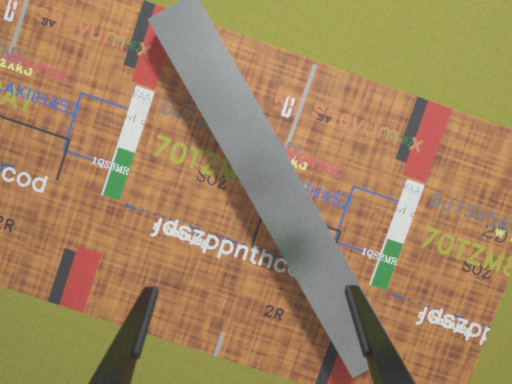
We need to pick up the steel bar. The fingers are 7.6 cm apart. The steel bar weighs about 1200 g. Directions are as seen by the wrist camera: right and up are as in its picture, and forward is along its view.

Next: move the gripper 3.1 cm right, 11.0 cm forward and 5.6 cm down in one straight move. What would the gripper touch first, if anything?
The steel bar

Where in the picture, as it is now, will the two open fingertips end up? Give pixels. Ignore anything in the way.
(244, 322) and (348, 321)

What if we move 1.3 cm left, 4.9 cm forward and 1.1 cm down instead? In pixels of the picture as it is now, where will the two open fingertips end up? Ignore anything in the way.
(161, 283) and (298, 282)

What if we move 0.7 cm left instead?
(142, 289) and (328, 288)

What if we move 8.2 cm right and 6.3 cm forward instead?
(327, 258) and (455, 258)

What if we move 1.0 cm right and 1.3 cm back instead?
(175, 298) and (380, 297)

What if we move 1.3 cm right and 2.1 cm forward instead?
(199, 276) and (361, 275)

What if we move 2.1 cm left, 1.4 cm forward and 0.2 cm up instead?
(120, 276) and (289, 275)

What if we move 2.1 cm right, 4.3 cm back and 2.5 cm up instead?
(190, 245) and (458, 244)

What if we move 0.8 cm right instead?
(177, 289) and (363, 288)
